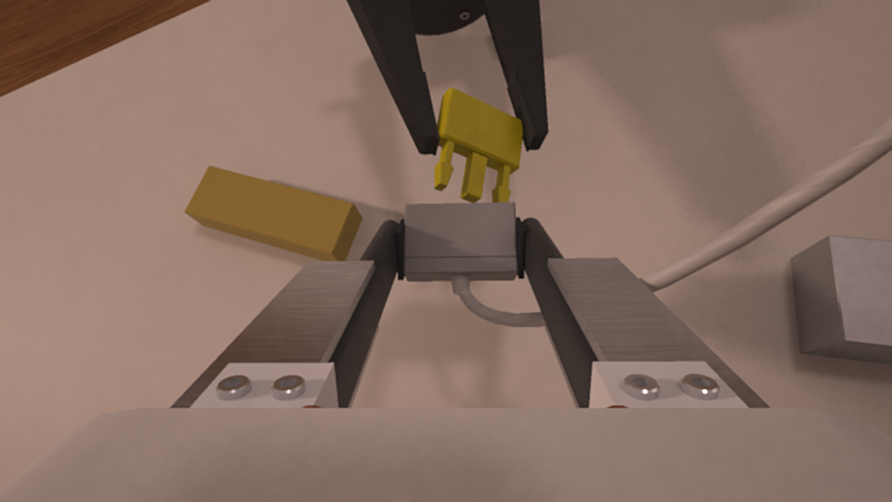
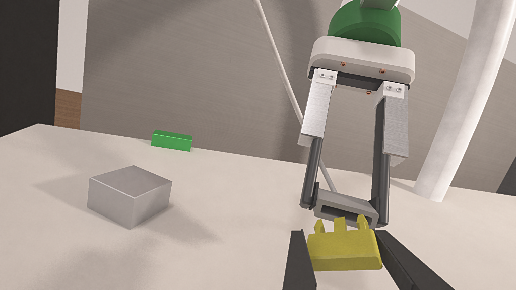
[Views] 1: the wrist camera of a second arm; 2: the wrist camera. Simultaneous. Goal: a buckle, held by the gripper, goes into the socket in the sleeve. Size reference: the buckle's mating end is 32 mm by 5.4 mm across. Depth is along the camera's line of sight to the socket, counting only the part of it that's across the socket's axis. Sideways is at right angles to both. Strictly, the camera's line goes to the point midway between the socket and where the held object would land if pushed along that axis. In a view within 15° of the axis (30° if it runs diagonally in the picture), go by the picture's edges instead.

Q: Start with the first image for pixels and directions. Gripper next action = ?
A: Swing the buckle's back end 9° left and 6° to the near side, pivoting on its leading end. Twist it 28° clockwise, as seen from its back end. Move the buckle 4.1 mm left and 2.6 mm to the near side. Then push it straight in.
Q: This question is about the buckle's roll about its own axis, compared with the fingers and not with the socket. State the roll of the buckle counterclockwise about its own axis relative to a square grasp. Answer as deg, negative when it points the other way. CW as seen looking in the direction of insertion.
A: 16
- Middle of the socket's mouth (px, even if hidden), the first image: [459, 209]
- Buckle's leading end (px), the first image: [470, 199]
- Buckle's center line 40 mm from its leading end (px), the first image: [483, 113]
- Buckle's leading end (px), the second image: [340, 220]
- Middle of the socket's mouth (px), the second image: [346, 215]
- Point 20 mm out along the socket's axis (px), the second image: [353, 229]
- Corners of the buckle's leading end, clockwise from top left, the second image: [317, 219], [363, 214], [365, 222], [319, 226]
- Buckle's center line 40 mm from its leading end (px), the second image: [340, 261]
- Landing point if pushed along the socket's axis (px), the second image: [338, 217]
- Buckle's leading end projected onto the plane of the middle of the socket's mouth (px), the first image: [470, 212]
